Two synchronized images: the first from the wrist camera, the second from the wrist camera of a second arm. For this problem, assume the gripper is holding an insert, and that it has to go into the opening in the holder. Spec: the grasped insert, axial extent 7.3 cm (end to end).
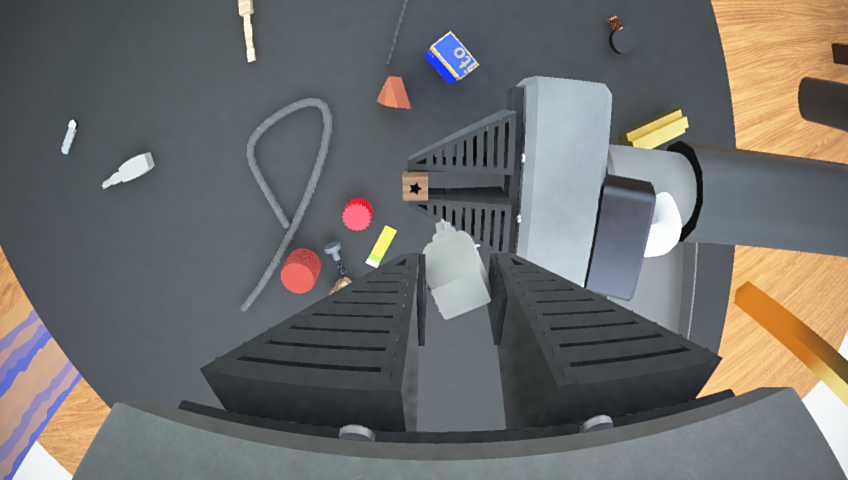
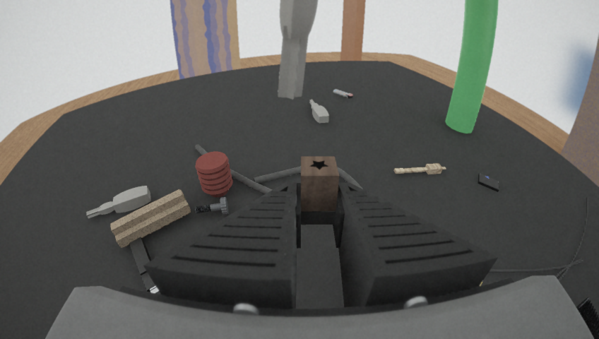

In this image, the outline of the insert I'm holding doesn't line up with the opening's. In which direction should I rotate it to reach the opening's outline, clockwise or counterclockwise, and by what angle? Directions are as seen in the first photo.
Clockwise, 23°.
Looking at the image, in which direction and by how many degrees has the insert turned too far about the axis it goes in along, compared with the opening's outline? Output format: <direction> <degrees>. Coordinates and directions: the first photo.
counterclockwise 23
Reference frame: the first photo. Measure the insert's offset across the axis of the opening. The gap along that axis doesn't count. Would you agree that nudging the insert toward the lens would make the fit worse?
No
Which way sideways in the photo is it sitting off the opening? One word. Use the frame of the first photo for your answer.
right
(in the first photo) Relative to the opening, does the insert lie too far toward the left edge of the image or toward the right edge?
It lies too far toward the right edge.
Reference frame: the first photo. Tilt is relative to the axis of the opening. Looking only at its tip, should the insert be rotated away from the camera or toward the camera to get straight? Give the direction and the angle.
Toward the camera, 6°
